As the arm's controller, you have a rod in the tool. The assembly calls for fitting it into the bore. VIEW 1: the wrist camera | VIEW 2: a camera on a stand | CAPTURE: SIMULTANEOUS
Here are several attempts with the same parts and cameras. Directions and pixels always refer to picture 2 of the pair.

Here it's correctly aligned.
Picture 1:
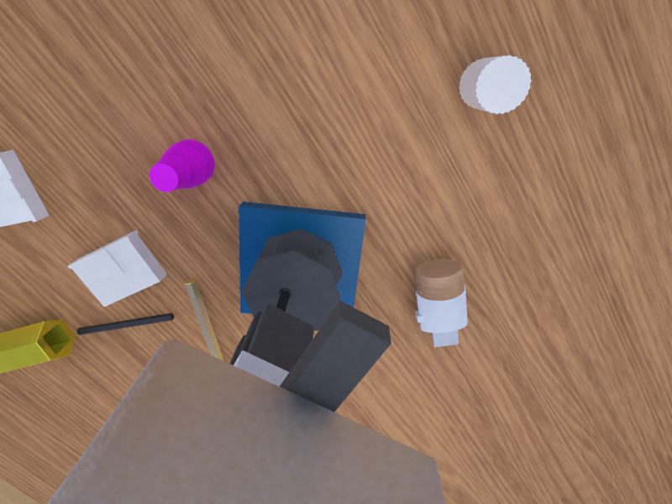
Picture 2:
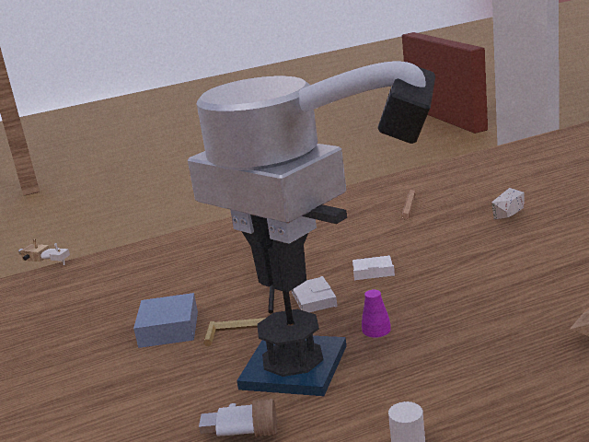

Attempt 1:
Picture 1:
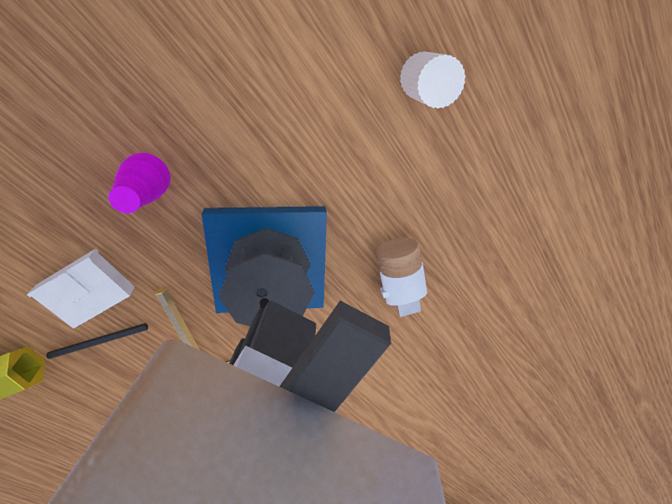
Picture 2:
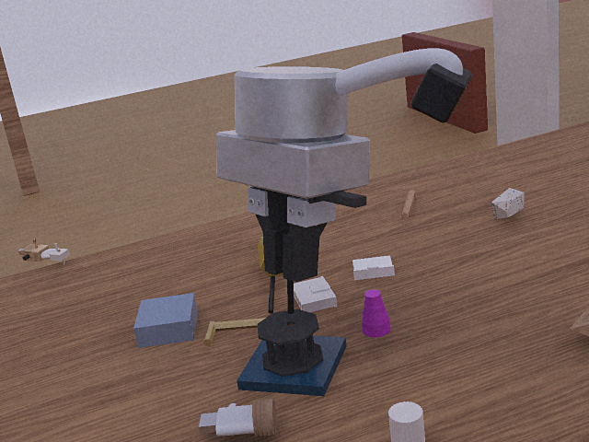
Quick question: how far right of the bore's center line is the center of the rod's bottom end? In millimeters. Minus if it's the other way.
1
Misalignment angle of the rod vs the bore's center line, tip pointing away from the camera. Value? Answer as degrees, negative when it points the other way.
7
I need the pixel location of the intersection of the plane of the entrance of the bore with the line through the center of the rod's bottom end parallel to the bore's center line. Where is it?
(292, 324)
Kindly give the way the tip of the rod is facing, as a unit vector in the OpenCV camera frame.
[0.02, 0.87, 0.49]

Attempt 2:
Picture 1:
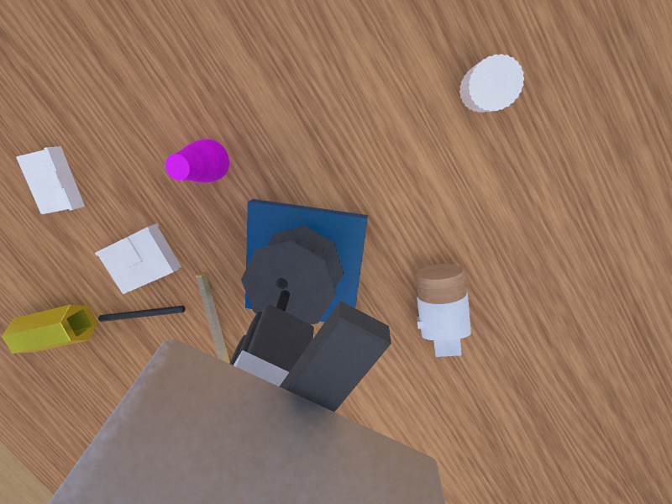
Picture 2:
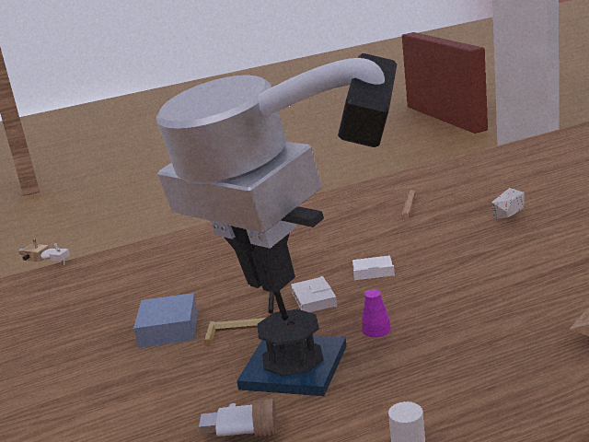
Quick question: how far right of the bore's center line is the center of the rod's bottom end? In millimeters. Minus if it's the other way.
-3
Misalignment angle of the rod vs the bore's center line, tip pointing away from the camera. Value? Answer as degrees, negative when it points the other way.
5
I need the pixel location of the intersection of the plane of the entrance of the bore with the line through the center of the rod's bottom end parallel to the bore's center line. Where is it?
(286, 325)
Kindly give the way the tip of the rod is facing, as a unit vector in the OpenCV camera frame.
[0.25, 0.85, 0.46]

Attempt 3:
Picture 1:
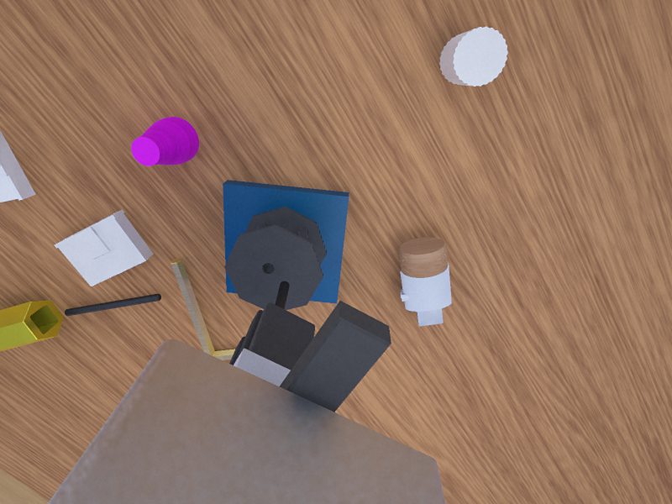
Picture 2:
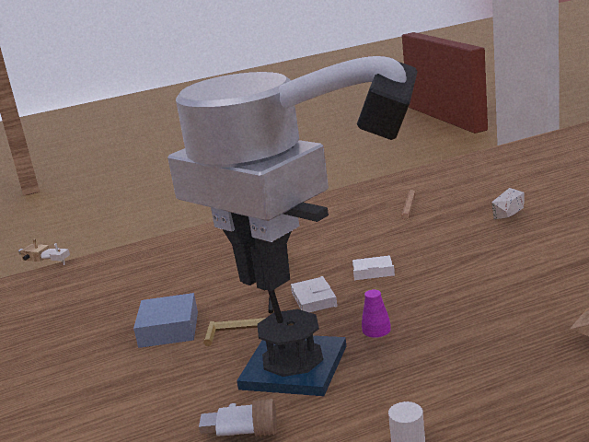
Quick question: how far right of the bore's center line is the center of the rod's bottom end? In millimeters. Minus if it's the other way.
-7
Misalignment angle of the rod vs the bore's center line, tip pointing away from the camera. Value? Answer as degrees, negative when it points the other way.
-1
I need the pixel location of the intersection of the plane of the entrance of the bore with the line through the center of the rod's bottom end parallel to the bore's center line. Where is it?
(281, 329)
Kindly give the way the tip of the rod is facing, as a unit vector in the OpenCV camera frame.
[0.25, 0.90, 0.37]

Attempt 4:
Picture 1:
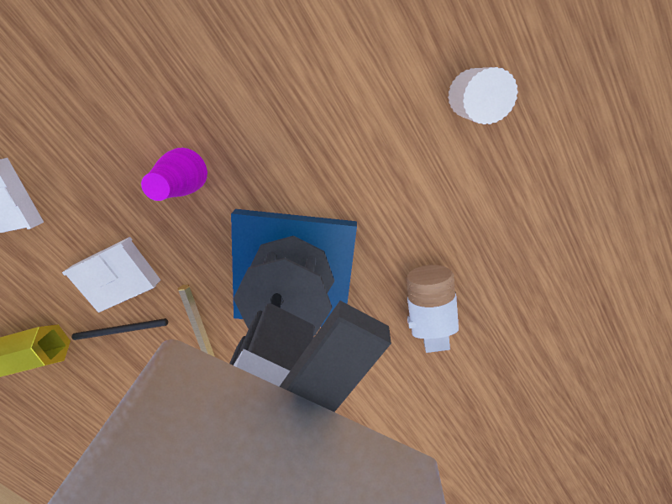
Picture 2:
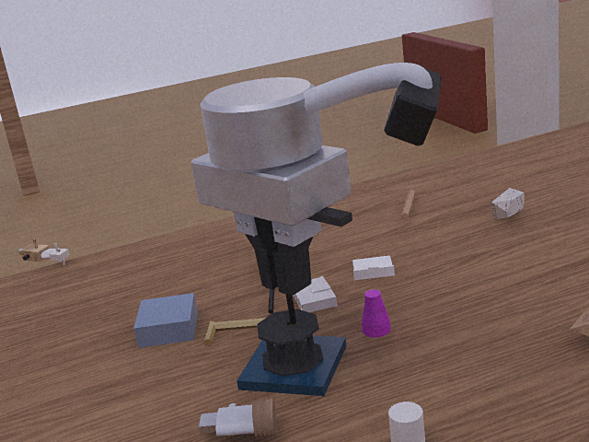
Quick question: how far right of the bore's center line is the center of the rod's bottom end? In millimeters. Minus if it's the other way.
2
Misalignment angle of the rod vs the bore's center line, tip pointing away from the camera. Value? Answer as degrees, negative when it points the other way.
6
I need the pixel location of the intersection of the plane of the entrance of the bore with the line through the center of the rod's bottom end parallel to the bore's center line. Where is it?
(293, 323)
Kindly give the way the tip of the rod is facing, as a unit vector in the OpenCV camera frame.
[0.13, 0.87, 0.48]
